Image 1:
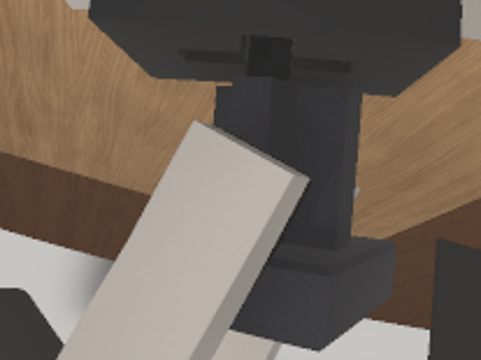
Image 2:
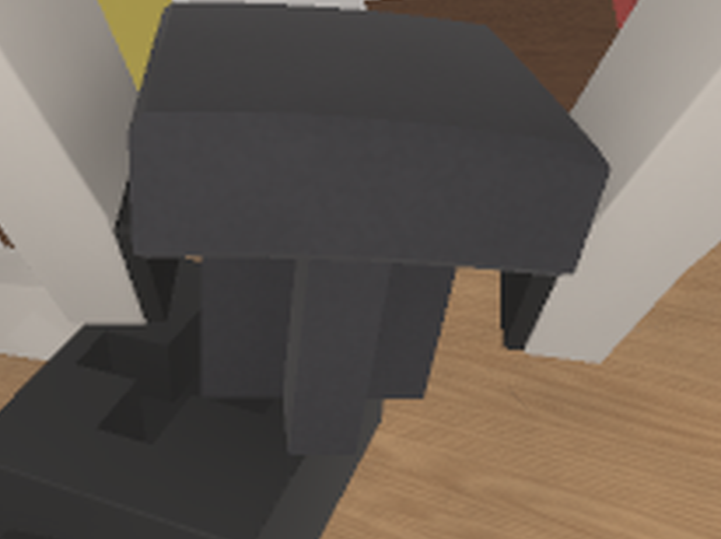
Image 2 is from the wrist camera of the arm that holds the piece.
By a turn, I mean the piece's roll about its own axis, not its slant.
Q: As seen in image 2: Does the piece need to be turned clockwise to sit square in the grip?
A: Yes
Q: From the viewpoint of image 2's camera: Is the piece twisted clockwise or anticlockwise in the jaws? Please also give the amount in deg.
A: 10° anticlockwise
